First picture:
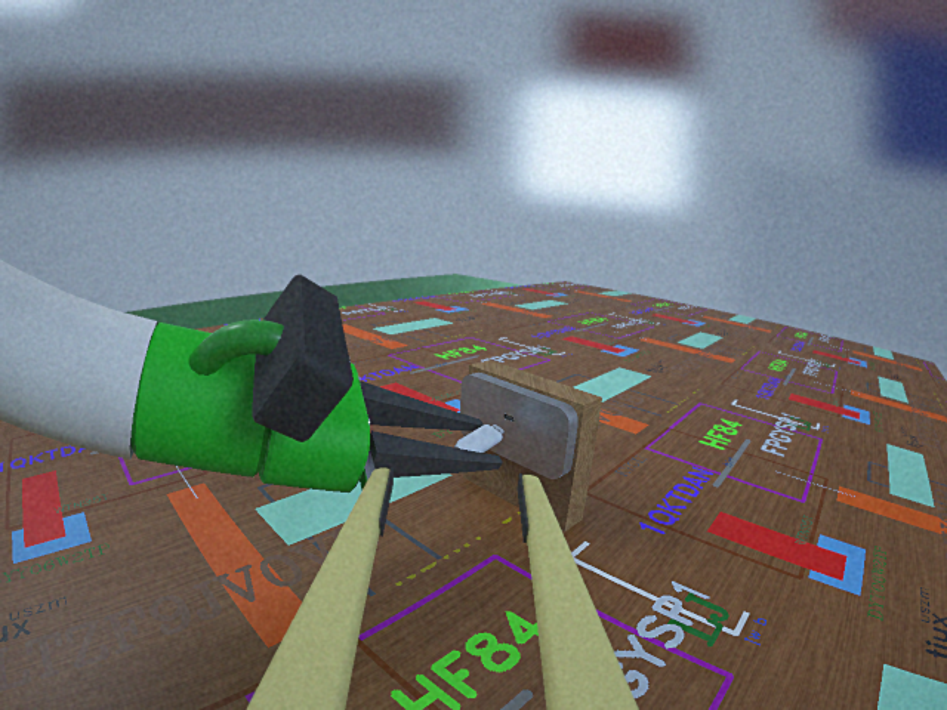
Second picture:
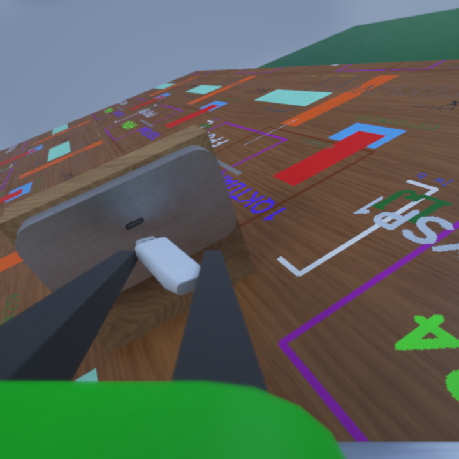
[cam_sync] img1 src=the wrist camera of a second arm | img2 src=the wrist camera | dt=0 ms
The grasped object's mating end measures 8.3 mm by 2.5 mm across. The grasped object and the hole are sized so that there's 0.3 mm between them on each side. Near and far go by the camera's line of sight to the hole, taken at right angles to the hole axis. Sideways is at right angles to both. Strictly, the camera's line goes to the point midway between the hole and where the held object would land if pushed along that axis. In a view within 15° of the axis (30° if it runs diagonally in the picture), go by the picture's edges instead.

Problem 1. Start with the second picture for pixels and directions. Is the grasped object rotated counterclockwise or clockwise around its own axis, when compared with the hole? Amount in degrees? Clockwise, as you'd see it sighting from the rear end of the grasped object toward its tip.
19° clockwise
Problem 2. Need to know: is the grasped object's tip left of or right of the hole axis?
Right
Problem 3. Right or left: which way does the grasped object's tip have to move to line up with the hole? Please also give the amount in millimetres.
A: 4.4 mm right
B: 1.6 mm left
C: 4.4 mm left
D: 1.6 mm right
B
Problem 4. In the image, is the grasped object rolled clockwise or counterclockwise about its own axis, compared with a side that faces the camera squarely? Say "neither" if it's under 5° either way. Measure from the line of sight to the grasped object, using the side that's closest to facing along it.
Clockwise
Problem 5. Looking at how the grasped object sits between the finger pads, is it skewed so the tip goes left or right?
Left
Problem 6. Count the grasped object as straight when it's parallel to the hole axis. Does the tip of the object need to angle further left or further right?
Further right
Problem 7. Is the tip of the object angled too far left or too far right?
Too far left
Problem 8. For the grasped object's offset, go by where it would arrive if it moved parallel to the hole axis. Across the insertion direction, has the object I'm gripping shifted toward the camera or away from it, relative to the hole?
It has shifted away from the camera.
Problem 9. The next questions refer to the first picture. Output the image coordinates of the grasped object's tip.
[498, 428]
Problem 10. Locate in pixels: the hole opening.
[509, 417]
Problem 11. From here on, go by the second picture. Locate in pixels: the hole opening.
[134, 223]
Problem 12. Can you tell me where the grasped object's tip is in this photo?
[145, 240]
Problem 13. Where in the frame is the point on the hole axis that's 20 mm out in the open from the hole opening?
[142, 244]
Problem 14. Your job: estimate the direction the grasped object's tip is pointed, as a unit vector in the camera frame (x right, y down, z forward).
[-0.57, -0.33, 0.75]
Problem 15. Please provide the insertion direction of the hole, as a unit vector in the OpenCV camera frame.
[-0.40, -0.42, 0.82]
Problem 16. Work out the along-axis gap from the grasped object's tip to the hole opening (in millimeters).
10.3
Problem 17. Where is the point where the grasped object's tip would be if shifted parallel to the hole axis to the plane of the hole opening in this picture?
[141, 230]
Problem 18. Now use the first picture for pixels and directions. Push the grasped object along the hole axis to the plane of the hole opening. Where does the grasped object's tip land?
[509, 424]
